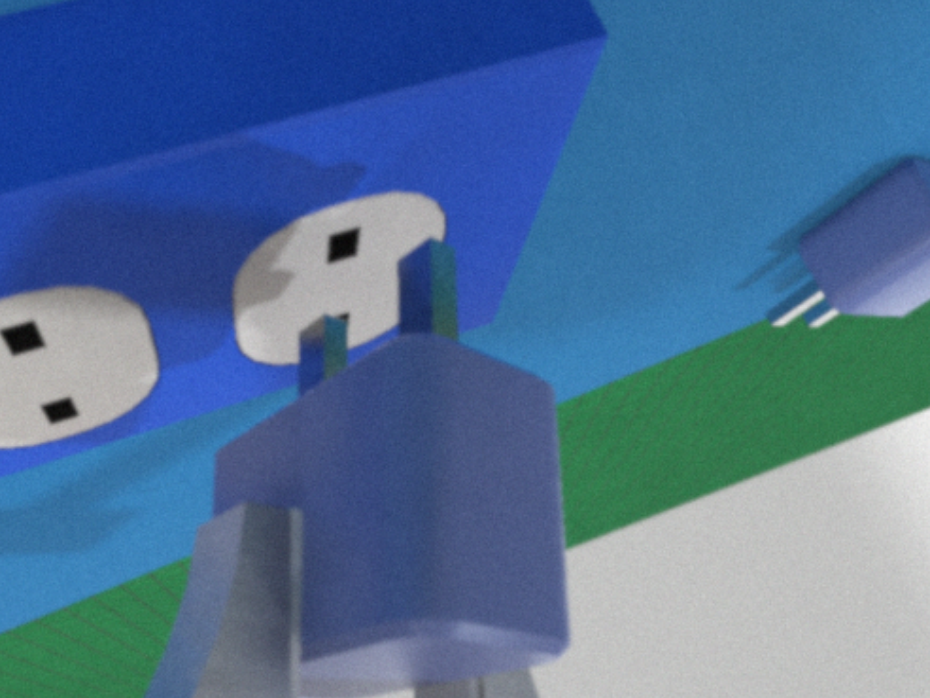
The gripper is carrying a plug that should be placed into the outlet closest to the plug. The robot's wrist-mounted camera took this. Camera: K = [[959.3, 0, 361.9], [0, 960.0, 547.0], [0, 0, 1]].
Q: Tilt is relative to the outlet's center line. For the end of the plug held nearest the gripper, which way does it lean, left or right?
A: left
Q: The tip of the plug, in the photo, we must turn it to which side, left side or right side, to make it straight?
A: left
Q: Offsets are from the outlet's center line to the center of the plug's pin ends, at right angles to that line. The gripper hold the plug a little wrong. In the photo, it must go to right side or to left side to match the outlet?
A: Left side
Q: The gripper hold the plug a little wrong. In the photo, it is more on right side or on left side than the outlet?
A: Right side
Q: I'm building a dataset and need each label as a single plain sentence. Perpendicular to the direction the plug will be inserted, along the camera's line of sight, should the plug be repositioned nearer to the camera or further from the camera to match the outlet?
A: It should be repositioned further from the camera.
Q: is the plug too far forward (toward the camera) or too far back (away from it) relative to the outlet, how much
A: too far forward, 14.9 mm
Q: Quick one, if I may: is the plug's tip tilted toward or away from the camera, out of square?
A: Away
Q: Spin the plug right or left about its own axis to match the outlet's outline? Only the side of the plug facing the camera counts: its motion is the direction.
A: Left
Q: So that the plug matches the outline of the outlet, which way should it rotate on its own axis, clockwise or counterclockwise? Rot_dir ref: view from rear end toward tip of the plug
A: Counterclockwise
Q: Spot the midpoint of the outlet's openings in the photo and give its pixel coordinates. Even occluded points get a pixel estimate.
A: [339, 289]
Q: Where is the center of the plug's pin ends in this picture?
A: [371, 290]
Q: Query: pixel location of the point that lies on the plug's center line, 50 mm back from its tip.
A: [372, 668]
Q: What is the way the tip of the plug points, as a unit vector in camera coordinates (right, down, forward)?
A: [0.00, -0.96, 0.29]
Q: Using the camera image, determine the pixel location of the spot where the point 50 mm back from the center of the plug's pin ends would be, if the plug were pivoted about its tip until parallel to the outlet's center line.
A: [524, 641]
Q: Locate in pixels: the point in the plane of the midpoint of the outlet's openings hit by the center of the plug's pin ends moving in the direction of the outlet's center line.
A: [343, 226]
